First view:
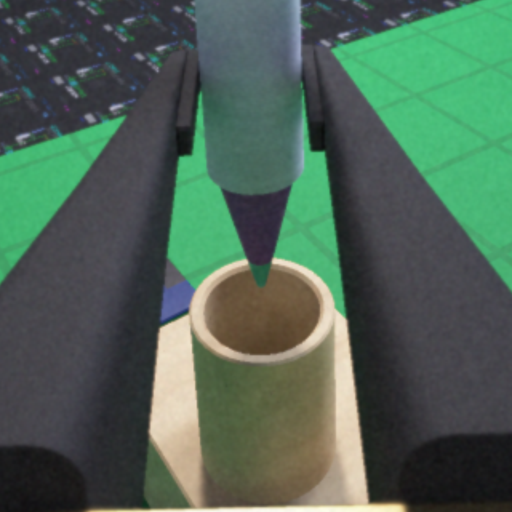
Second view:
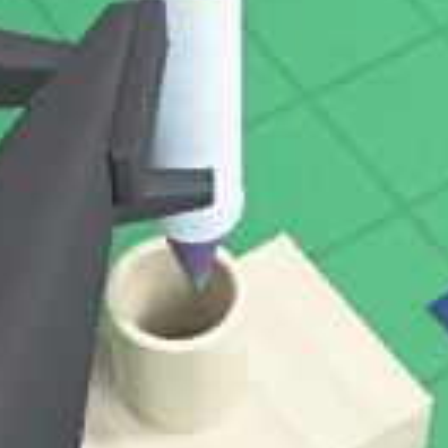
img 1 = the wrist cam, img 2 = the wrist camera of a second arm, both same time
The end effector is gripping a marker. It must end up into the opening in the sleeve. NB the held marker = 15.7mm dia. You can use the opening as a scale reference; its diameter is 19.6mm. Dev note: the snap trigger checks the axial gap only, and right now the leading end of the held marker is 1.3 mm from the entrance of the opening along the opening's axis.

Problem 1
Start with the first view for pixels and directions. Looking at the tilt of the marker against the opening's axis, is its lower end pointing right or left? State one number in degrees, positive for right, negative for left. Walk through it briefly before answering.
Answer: Lower end at (261, 284)
50 mm back along its center line: (247, 17)
If it were straight, that would be at (248, 17)
The difference has a component of 0.6 px left
At about 6.66 px/mm, that's 0.6 / 6.66 = 0.1 mm
Its rear end leans asin(0.1 / 50) = 0° that way
Final answer: 0

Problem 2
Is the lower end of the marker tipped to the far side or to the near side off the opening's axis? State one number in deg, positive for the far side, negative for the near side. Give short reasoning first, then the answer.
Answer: If it were straight, the marker would be seen about 48° from end-on
It's seen about 48° from end-on
Its rear end leans 48 - 48 = 0°
Final answer: 0
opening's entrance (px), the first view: (261, 306)
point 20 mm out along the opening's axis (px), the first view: (256, 206)
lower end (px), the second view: (197, 286)
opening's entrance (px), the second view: (176, 290)
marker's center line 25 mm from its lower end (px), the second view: (192, 199)
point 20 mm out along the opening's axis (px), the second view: (171, 222)
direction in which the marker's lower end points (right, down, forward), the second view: [-0.02, 0.77, 0.64]
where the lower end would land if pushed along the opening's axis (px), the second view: (197, 290)
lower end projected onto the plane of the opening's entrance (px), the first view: (261, 290)
